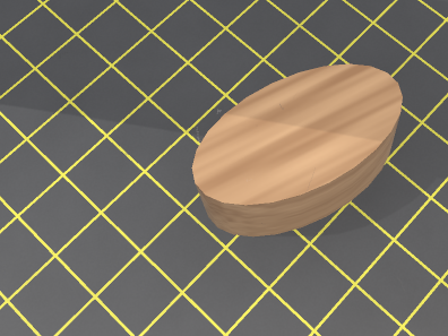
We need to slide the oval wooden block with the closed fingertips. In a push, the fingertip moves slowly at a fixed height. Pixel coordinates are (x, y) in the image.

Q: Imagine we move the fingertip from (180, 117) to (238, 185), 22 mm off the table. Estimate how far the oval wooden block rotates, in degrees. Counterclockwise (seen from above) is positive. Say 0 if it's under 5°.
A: 35
